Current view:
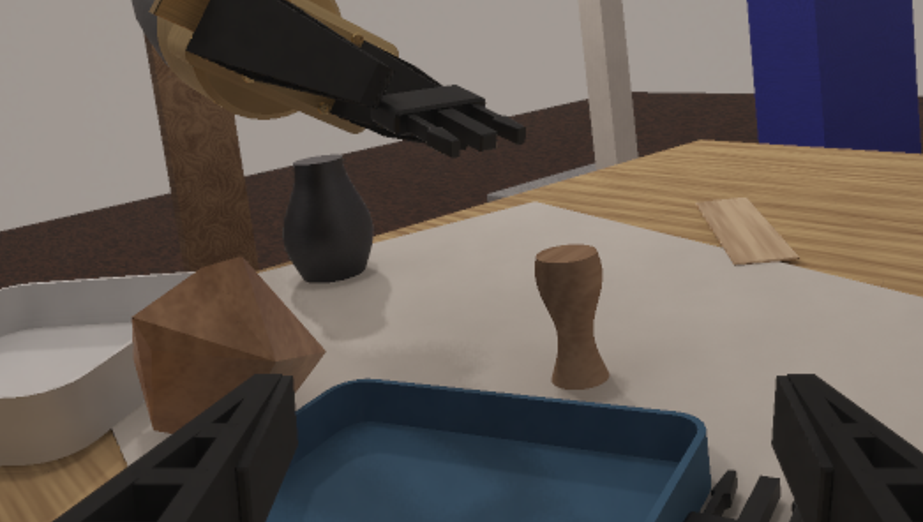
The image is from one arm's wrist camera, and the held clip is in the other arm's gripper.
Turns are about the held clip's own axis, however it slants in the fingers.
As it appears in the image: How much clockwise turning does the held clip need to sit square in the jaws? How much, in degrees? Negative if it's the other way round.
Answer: 30

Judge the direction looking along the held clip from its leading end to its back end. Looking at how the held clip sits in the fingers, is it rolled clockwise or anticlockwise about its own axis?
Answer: anticlockwise

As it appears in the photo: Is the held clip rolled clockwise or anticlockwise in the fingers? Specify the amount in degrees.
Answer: 30° anticlockwise
